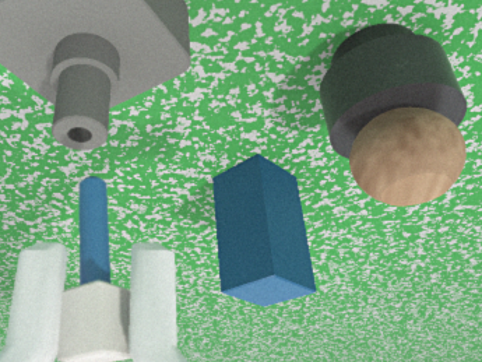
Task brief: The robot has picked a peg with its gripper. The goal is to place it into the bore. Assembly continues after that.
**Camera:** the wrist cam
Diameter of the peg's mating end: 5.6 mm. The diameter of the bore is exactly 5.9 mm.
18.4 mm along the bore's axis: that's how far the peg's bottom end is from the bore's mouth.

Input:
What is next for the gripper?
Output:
Swing the peg's tail end 5° left and 3° towards the camera, pivoting on its tip. Shift the peg 3.6 mm left and 9.8 mm away from the camera. Then slide it straight in.

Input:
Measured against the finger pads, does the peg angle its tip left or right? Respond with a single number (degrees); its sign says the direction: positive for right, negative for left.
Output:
-5

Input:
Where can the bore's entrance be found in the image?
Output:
x=79, y=135

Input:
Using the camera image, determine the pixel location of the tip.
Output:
x=92, y=180

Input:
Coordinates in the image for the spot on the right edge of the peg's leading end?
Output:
x=101, y=180

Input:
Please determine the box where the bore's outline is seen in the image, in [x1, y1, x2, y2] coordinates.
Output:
[67, 127, 92, 142]

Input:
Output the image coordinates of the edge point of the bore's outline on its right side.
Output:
x=92, y=136

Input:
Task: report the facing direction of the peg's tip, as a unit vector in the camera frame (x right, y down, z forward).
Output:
[-0.08, -0.89, 0.44]

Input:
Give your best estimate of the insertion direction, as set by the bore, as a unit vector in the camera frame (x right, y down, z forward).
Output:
[0.00, -0.87, 0.50]

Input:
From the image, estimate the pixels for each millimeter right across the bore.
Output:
4.3

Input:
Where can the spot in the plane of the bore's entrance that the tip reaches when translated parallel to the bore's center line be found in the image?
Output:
x=98, y=109

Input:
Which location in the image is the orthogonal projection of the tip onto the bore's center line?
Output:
x=73, y=202
